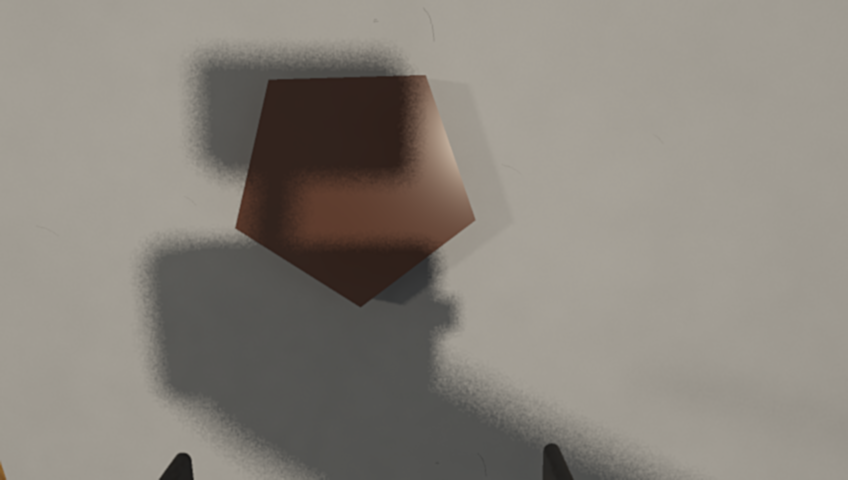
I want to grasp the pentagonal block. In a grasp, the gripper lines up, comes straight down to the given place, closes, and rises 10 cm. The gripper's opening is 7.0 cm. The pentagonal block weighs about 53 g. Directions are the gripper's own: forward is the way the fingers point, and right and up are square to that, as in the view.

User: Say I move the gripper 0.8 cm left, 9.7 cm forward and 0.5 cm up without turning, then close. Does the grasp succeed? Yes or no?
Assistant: No

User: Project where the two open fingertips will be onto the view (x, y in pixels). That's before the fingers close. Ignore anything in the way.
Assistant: (273, 297) and (459, 293)
